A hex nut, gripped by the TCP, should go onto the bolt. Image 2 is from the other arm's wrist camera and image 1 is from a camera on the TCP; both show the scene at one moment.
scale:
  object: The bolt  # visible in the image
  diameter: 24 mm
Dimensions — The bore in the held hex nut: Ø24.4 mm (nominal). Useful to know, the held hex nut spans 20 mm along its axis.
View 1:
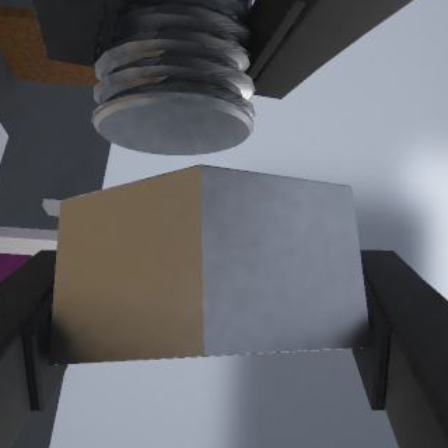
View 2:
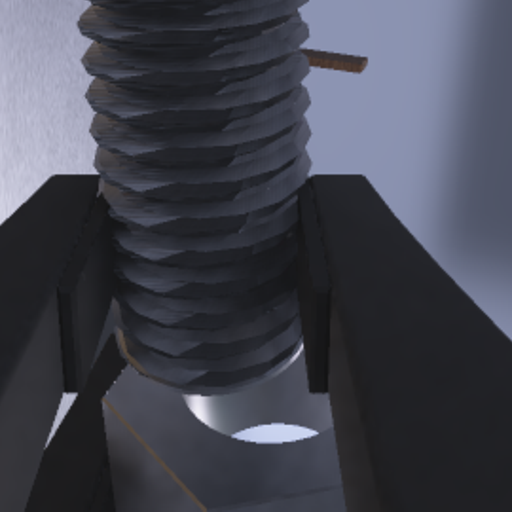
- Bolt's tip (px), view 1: [175, 133]
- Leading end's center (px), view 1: [212, 213]
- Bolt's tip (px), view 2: [214, 325]
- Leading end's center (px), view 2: [271, 369]
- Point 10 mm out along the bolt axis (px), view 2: [218, 389]
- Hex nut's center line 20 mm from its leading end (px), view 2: [277, 489]
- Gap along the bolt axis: 10.9 mm
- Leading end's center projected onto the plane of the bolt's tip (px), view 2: [269, 301]
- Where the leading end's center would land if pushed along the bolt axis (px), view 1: [212, 145]
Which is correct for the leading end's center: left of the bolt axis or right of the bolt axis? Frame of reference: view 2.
Right
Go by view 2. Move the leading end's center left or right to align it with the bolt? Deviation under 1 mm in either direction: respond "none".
Left
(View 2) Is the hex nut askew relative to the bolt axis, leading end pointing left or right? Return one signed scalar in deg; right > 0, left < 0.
0
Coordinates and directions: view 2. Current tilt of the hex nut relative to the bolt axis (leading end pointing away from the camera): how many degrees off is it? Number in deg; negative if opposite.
4
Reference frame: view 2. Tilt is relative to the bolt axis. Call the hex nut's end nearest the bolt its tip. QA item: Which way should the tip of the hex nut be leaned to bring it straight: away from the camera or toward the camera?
The tip should be leaned 4° toward the camera.
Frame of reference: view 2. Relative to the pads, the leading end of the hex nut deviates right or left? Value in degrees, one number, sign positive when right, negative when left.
-3
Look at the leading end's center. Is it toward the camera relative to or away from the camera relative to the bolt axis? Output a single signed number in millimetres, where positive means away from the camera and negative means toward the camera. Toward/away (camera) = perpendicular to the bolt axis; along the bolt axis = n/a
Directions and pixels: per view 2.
3.7
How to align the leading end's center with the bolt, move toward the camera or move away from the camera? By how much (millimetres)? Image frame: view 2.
Toward, 3.7 mm
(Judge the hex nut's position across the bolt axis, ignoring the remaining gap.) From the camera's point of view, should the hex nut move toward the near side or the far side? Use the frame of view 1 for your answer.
Toward the near side.
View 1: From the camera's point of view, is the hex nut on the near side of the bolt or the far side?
The far side.
